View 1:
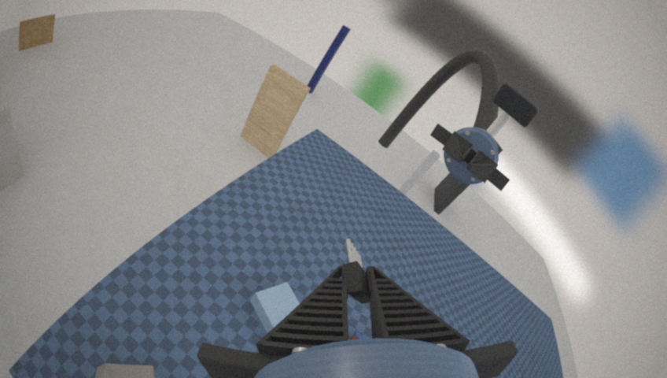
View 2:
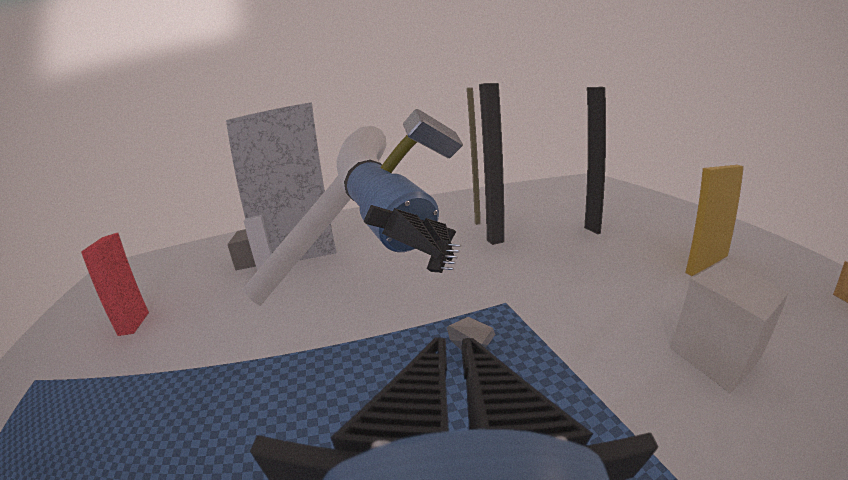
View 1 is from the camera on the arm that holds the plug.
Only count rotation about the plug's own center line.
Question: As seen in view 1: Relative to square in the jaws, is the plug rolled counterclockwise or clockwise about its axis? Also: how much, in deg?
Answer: 18 degrees counterclockwise
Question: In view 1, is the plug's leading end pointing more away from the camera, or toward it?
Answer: away
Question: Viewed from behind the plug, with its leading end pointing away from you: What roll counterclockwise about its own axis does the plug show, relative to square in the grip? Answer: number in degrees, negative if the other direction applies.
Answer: 18
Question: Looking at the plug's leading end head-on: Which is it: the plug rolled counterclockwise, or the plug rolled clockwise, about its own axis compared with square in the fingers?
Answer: clockwise
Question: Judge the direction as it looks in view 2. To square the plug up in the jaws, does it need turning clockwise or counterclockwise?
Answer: counterclockwise
